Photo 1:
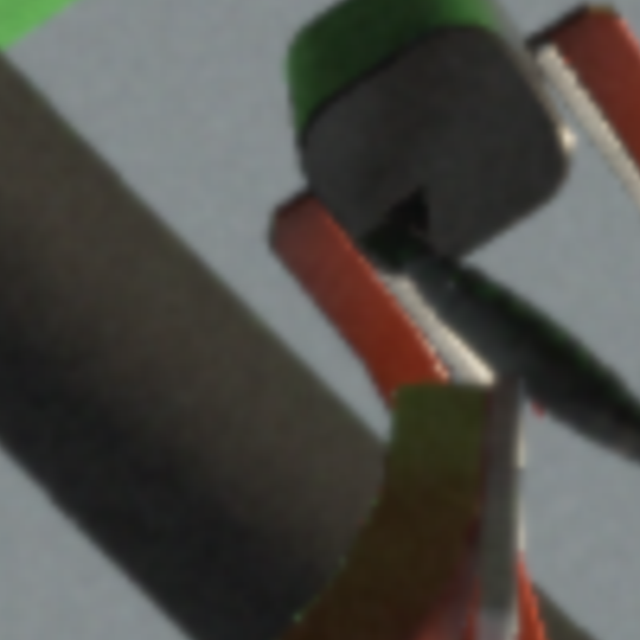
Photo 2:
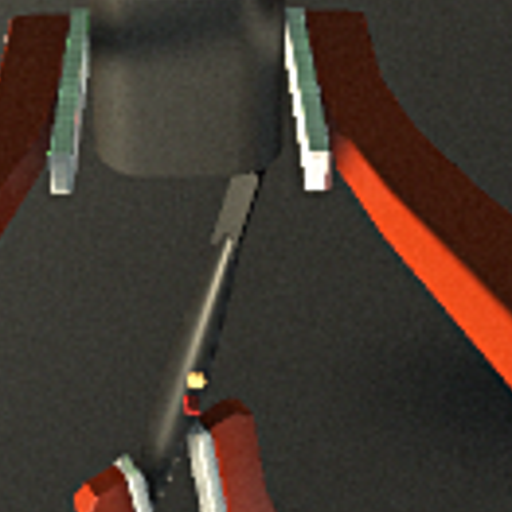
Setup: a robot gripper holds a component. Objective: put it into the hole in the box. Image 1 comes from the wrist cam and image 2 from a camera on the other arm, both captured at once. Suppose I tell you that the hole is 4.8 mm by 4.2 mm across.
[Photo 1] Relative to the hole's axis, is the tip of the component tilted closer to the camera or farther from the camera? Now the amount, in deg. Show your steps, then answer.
Tip at [378, 238]
50 mm back along its center line: [582, 391]
If it were straight, that would be at [436, 506]
The difference has a component of 67.5 px closer to the camera
At about 13.09 px/mm, that's 67.5 / 13.09 = 5.2 mm
Its rear end leans asin(5.2 / 50) = 6° that way, so its tip points farther from the camera
So: 6 deg farther

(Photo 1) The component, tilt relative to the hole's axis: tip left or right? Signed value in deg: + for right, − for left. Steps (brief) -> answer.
Tip at [378, 238]
50 mm back along its center line: [582, 391]
If it were straight, that would be at [436, 506]
The difference has a component of 168.4 px right
At about 14.69 px/mm, that's 168.4 / 14.69 = 11.5 mm
Its rear end leans asin(11.5 / 50) = 13° that way, so its tip points left
So: -13

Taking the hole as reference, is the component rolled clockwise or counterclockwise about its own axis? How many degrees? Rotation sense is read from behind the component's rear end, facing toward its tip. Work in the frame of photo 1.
Can't tell exactly from this view: somewhere between 38 deg clockwise and 1 deg clockwise. A closer look or another angle would help.
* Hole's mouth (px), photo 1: [410, 212]
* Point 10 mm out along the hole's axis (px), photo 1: [421, 254]
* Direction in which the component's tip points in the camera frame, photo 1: [-0.30, -0.21, 0.93]
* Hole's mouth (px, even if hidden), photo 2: [229, 144]
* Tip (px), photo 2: [255, 166]
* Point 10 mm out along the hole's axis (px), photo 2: [230, 211]
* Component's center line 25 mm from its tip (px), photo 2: [204, 318]
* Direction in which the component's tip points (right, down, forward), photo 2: [0.22, -0.86, -0.46]
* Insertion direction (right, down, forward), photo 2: [-0.04, -0.89, -0.46]
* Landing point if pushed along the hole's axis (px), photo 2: [255, 138]
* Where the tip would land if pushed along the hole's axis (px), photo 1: [374, 221]

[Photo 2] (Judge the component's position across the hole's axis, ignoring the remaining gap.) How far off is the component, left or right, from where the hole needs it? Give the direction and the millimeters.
3.0 mm right

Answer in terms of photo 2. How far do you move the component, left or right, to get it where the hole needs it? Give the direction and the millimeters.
3.0 mm left
